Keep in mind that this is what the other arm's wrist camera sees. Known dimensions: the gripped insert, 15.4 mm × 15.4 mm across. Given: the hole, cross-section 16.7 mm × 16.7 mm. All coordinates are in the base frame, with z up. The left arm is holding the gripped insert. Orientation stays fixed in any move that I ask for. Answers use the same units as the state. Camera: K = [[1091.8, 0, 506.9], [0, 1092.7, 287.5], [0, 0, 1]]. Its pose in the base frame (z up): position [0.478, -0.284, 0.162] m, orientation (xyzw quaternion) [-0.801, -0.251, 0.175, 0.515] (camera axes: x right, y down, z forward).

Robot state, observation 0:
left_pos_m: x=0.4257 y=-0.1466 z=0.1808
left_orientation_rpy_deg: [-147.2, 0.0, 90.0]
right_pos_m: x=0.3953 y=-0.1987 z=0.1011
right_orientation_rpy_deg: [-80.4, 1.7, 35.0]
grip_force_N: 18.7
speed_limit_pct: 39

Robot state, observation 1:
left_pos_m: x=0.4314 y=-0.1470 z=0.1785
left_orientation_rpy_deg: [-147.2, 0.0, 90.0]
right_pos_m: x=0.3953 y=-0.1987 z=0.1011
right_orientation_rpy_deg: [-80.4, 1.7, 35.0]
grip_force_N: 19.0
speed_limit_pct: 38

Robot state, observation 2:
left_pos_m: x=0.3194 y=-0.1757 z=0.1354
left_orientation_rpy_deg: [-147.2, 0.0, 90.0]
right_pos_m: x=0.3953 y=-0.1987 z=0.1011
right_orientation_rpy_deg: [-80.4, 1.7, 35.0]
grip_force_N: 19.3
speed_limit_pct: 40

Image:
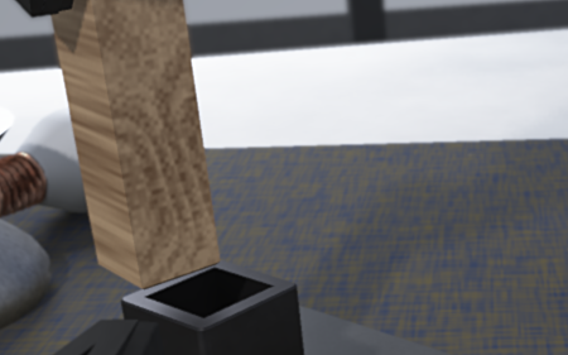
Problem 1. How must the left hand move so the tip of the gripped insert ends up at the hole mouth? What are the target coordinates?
x=0.3235 y=-0.1689 z=0.1289
